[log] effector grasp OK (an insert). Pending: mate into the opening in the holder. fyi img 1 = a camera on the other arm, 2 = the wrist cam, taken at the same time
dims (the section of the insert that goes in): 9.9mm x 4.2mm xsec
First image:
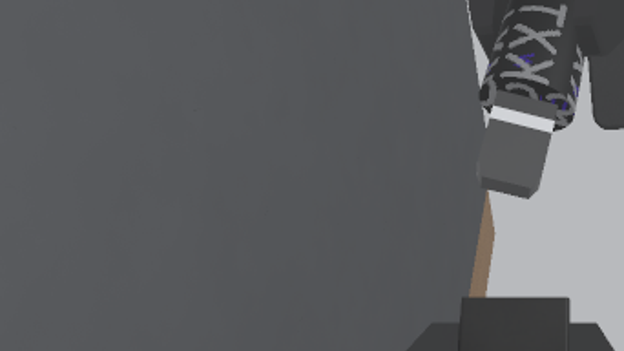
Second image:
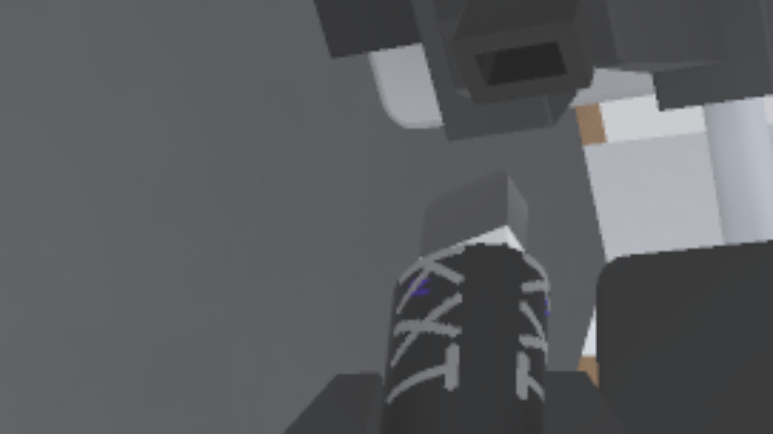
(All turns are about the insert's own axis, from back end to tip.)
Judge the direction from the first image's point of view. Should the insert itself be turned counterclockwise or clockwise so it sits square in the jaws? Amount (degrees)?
Counterclockwise, 26 deg

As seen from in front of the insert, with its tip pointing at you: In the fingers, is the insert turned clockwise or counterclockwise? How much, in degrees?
Clockwise, 26 deg
